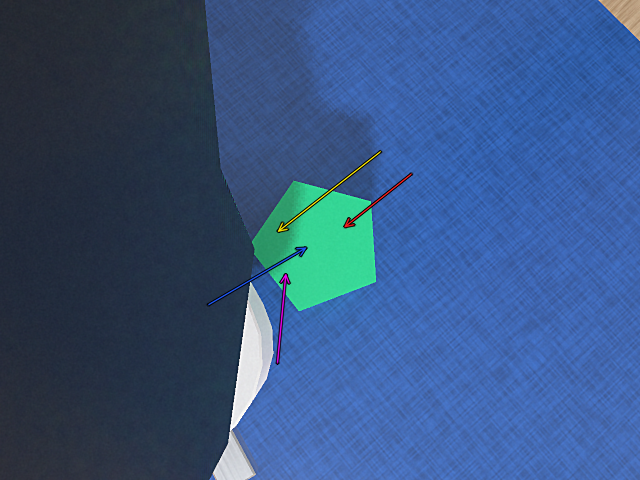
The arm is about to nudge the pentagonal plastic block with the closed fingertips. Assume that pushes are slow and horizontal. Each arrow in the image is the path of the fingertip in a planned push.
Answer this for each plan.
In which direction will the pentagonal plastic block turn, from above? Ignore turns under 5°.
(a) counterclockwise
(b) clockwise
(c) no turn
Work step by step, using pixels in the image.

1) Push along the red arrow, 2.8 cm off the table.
Center of mass: (317, 251)
Path: (411, 174) to (345, 226)
The line of the push goes through the center of mass.
That leaves almost no lever to turn it.
Answer: c
